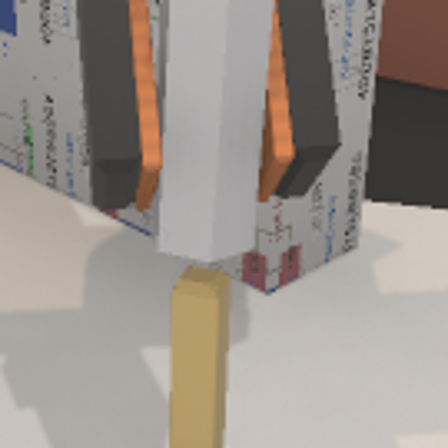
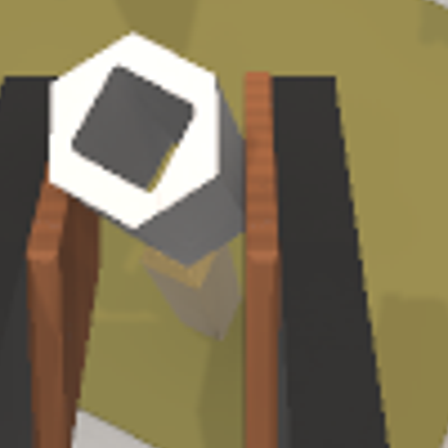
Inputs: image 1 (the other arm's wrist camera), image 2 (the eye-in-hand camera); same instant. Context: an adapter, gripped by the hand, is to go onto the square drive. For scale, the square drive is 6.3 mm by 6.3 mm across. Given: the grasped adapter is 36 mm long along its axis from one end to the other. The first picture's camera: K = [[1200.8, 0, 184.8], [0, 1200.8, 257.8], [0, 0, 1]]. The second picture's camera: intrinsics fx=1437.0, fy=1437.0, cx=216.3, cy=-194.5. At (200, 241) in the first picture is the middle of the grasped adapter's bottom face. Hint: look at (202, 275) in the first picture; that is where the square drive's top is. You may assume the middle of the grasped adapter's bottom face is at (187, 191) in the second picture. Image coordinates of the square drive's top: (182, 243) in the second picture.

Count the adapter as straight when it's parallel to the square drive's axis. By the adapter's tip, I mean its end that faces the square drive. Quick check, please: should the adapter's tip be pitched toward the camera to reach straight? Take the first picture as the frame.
No
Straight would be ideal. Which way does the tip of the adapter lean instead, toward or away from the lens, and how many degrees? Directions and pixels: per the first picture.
Toward the lens, 4°
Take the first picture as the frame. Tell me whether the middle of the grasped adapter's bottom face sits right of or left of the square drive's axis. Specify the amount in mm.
0.3 mm left
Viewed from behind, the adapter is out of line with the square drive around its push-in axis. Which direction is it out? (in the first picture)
Clockwise
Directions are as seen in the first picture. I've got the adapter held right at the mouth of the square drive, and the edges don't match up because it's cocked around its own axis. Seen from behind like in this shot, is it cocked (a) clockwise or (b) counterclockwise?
a
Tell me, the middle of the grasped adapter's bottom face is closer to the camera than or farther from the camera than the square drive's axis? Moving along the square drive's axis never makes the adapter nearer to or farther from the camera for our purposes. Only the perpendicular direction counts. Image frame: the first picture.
closer
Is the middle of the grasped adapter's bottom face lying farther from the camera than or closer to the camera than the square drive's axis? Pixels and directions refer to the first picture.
closer
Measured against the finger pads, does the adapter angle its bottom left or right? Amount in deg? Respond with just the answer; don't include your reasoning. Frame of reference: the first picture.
4° left
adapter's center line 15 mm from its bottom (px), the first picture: (208, 125)
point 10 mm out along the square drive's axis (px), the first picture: (204, 205)
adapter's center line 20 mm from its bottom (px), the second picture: (160, 160)
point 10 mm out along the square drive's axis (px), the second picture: (175, 226)
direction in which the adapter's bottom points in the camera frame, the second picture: [0.09, 0.37, 0.92]
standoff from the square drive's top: 6.9 mm
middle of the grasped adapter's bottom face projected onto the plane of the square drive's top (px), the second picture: (191, 204)
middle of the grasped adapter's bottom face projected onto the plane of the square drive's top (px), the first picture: (199, 289)
